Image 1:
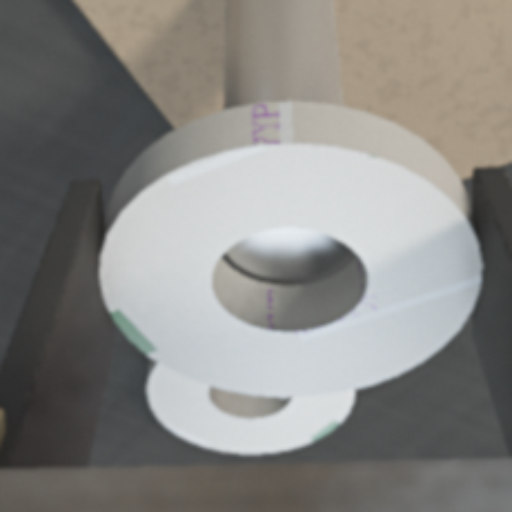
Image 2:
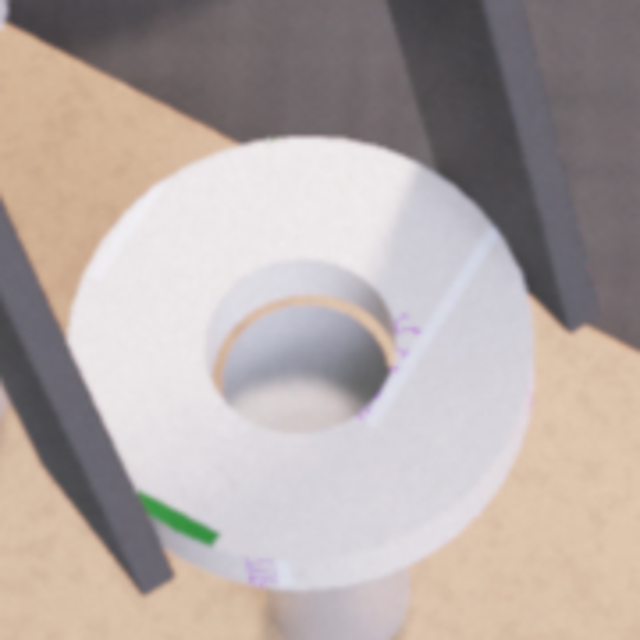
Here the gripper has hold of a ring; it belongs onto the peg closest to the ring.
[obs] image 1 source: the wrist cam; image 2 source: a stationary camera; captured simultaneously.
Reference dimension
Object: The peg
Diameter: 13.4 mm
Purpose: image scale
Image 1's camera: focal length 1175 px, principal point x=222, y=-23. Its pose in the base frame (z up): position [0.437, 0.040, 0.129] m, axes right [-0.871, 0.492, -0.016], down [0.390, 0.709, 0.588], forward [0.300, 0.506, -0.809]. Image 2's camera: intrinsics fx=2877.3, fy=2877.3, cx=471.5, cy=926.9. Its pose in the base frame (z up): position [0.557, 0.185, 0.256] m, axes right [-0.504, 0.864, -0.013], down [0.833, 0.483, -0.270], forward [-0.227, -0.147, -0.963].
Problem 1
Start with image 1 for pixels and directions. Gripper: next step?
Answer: It's lined up and straight, so slide it straight on.
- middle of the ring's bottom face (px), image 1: x=288, y=236
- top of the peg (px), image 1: x=288, y=234
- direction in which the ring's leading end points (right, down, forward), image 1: [0.02, -0.58, 0.81]
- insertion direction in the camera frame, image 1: [0.02, -0.59, 0.81]
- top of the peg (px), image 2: x=306, y=381
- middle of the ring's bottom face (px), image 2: x=305, y=379
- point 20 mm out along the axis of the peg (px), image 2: x=287, y=256
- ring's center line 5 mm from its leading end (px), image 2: x=301, y=349
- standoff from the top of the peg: 0.3 mm
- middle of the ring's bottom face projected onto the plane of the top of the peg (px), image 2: x=306, y=380
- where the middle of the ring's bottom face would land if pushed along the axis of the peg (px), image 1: x=288, y=234
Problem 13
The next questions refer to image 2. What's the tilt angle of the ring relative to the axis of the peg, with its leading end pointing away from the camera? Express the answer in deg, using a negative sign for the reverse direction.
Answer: 0
